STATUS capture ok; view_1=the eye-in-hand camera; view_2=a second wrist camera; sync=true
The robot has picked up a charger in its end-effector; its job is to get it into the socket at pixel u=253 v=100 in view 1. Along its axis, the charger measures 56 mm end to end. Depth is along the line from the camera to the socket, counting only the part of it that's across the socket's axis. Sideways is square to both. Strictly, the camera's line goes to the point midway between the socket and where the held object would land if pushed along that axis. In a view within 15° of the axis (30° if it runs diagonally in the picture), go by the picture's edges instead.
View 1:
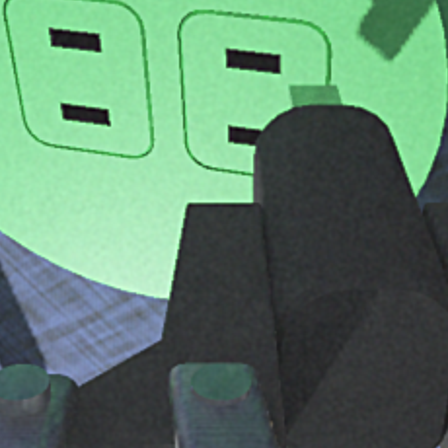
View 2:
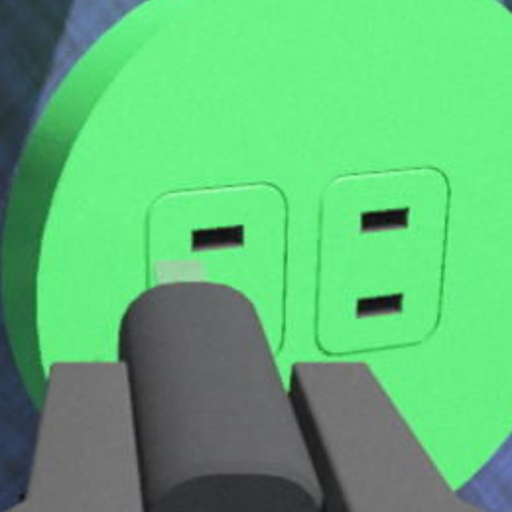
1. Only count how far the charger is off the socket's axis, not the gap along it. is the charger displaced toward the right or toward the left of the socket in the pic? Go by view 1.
toward the right

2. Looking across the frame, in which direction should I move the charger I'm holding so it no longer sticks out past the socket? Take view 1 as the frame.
To the left.

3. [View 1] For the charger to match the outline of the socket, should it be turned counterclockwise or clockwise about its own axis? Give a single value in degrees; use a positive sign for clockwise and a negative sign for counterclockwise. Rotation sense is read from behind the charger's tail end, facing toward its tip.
-1.1

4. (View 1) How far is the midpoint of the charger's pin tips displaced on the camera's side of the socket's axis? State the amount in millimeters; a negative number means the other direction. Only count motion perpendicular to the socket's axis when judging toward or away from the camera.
4

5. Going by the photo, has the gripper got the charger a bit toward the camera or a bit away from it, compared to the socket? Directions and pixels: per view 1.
A bit toward the camera, 4 mm.

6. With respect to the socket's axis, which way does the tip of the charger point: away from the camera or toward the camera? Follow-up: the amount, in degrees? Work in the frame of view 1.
16.3 degrees away

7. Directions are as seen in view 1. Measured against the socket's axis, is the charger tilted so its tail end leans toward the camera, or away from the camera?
toward

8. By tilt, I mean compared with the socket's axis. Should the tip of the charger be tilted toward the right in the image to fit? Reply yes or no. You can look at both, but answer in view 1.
yes

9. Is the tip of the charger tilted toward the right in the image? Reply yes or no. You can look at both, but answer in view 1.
no
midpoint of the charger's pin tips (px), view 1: [309, 133]
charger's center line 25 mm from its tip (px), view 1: [328, 222]
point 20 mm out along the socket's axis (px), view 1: [214, 184]
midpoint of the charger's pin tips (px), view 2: [174, 308]
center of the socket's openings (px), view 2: [217, 283]
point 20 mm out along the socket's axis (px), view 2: [284, 315]
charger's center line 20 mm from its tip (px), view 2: [189, 380]
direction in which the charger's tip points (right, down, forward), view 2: [0.00, -0.53, 0.85]
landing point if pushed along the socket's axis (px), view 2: [153, 296]
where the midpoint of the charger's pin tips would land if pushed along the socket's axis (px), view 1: [321, 103]

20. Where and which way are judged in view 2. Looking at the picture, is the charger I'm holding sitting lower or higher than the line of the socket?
lower

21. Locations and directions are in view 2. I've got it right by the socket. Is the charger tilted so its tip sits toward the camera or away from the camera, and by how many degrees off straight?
Tip away from the camera, 9.5°

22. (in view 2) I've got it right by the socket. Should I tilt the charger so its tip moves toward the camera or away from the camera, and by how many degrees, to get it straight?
Tip toward the camera, 9.5°
